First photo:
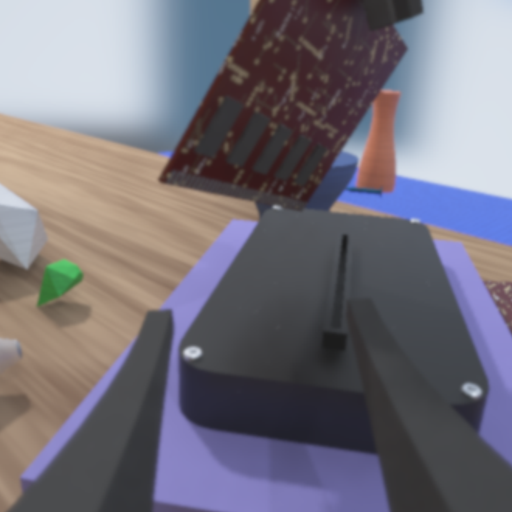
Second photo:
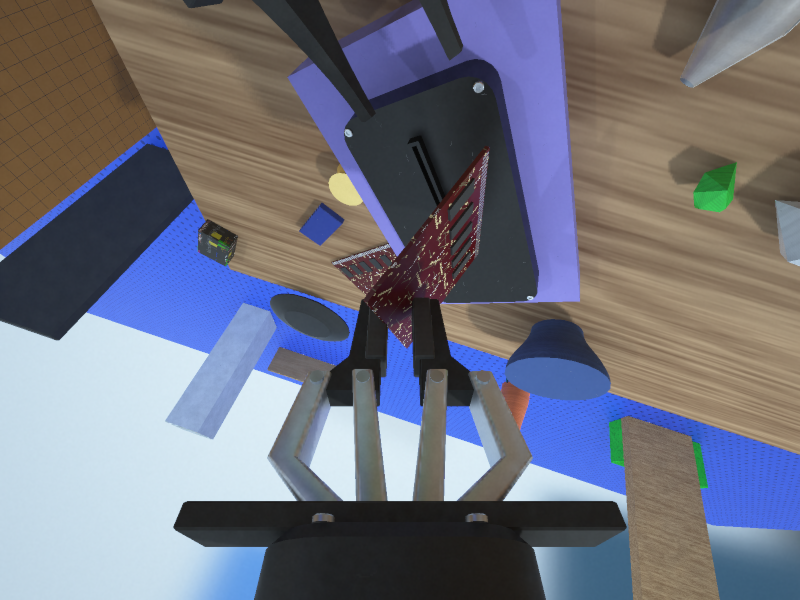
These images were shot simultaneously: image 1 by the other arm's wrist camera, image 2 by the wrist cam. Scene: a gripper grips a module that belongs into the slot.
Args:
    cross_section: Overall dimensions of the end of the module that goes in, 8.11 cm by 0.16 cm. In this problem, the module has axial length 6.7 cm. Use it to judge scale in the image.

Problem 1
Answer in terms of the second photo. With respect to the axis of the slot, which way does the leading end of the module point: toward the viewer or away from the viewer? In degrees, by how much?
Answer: toward, 21°
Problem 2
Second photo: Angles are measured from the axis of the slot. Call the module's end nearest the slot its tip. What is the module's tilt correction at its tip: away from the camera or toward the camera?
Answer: The tip needs 21° away from the camera.
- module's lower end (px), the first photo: (245, 199)
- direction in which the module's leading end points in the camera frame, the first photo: [-0.53, 0.81, 0.24]
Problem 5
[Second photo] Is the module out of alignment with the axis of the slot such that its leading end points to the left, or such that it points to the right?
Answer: right
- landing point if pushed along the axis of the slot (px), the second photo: (489, 178)
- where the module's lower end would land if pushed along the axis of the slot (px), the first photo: (242, 278)
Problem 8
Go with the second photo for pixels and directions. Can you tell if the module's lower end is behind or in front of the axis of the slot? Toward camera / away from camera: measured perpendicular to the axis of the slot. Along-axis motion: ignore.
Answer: in front
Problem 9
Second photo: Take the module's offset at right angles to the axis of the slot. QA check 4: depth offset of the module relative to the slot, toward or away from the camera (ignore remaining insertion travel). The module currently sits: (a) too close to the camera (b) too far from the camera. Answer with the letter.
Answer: a
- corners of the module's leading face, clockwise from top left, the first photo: (161, 181), (296, 209), (299, 211), (166, 185)
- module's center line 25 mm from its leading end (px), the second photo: (448, 255)
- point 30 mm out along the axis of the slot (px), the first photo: (350, 184)
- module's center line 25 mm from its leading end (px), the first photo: (290, 127)
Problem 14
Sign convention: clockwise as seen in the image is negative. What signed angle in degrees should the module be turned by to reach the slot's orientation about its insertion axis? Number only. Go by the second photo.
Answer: 24
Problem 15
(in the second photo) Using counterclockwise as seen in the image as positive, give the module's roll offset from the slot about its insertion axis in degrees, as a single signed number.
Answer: -24
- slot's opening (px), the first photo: (341, 271)
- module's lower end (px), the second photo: (481, 212)
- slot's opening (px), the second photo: (441, 212)
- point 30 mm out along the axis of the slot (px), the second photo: (429, 250)
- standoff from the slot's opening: 25.9 mm
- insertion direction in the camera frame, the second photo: [0.28, -0.80, 0.53]
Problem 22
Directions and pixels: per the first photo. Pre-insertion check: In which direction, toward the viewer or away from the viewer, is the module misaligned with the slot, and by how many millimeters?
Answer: Toward the viewer, 12.5 mm
